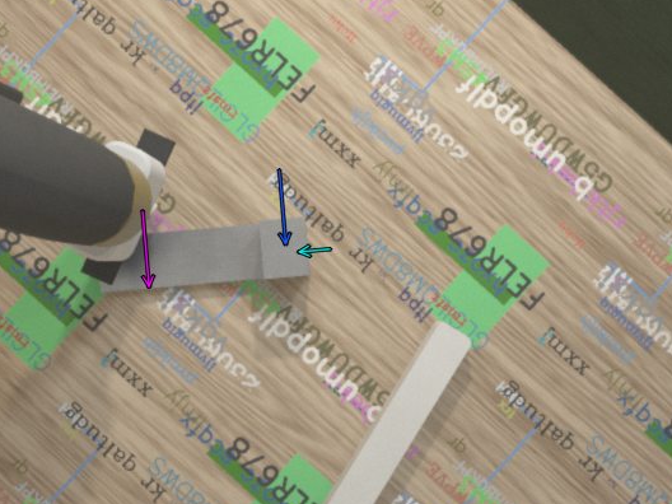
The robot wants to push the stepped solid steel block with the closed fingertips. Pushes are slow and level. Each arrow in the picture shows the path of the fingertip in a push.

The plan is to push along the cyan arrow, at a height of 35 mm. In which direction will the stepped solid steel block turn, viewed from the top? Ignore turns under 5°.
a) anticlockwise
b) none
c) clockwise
b

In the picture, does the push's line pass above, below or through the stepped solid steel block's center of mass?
Through it

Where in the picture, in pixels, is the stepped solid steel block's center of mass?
(237, 252)

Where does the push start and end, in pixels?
From (330, 249) to (299, 251)
